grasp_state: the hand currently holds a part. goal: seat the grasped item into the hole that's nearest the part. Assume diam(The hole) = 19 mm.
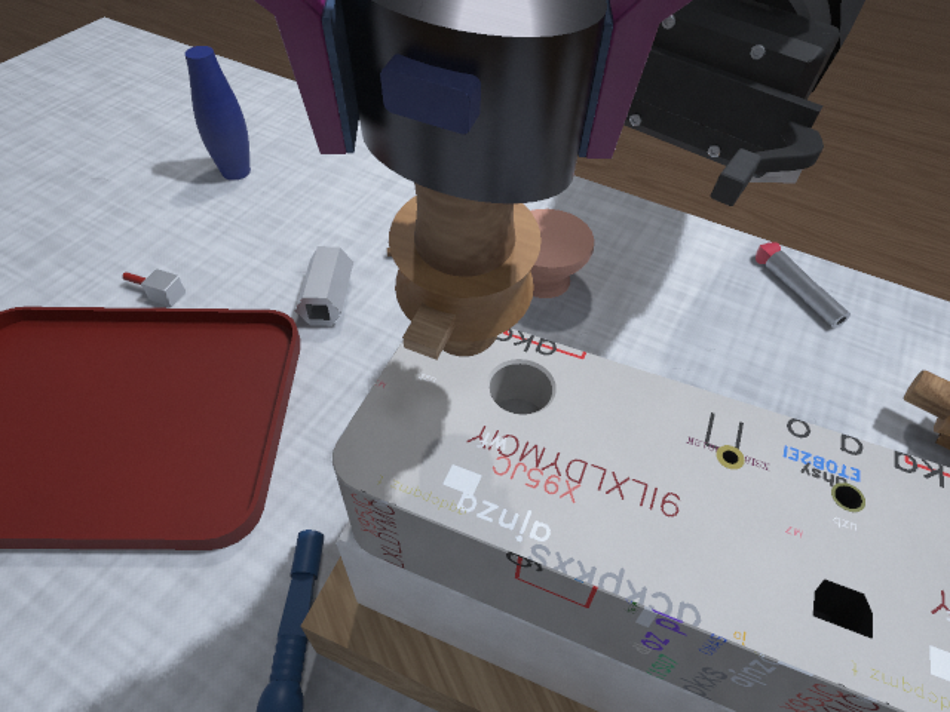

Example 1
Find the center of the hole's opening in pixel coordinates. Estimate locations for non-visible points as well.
[521, 386]
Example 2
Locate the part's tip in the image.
[464, 328]
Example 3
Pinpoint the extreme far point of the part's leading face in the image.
[466, 301]
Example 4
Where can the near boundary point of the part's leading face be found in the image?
[461, 356]
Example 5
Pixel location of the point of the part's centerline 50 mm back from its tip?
[465, 191]
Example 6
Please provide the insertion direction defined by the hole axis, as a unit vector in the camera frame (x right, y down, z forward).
[-0.02, 0.65, 0.76]
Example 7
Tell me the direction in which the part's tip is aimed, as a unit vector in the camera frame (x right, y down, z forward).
[-0.02, 0.53, 0.85]
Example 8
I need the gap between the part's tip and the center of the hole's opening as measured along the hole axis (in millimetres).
26 mm
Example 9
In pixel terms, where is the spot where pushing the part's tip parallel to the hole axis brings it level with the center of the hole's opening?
[463, 387]
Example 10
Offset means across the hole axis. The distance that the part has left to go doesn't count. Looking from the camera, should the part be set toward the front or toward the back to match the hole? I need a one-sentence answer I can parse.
It should be set toward the back.
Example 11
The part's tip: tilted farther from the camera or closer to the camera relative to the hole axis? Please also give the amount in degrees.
Farther, 8°
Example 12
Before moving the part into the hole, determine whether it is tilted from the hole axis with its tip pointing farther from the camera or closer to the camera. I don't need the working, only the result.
Farther
